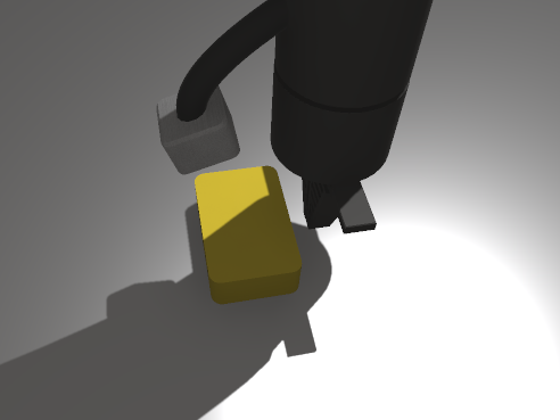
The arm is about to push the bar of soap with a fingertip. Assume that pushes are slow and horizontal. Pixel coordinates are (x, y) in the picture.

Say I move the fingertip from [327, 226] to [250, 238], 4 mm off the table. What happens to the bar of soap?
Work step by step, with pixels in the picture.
In the picture, it goes mostly left.
The center of mass is at [245, 231]. Projected to the push's height, it's at [245, 238].
The push's line passes through the center of mass.
Pushing left, through the center of mass, slides it with almost no turn.
Answer: It slides along with almost no turn.
